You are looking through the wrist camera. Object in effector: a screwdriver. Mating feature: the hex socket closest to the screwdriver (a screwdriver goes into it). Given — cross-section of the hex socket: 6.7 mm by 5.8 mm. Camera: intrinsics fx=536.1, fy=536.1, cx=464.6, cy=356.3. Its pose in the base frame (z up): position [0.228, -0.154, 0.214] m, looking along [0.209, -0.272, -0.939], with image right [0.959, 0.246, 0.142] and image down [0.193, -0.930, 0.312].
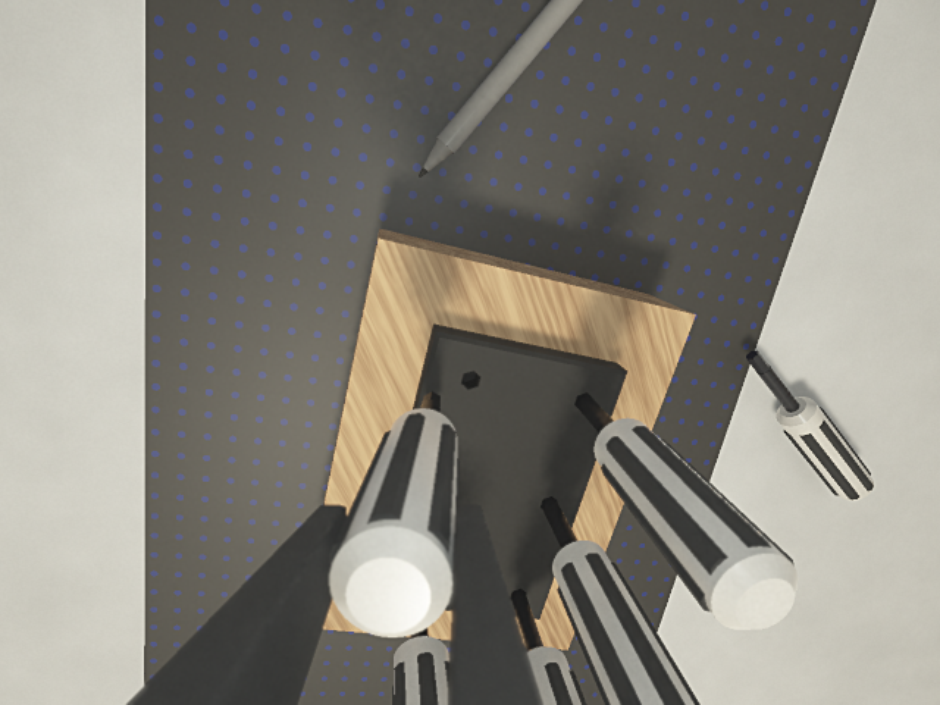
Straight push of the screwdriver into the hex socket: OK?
Not yet. Swing the screwdriver's rear end 5.6 degrees right and 9.7 degrees away from the camera, pivoting on its tip. Twist it 13.8 degrees clockwise, as seen from its rear end. Shift the screwdriver 14.1 mm right and 0.7 mm towards the camera. Then push it straight in.

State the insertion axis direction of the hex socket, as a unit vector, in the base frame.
[0.00, 0.00, -1.00]

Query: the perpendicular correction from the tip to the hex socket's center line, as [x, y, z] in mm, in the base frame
[11.8, 7.7, 0.0]

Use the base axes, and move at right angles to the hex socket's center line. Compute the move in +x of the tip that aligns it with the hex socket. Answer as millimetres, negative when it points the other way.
11.8

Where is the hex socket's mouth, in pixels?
[471, 380]

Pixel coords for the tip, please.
[432, 400]

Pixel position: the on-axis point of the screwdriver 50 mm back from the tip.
[419, 456]

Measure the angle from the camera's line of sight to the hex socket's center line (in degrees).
22.6 degrees

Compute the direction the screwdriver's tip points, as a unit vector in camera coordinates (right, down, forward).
[0.00, -0.18, 0.98]

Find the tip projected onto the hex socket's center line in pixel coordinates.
[473, 385]

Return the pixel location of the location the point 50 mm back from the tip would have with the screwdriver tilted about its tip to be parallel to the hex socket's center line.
[450, 481]

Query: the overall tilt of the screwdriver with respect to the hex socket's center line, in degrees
11.2 degrees
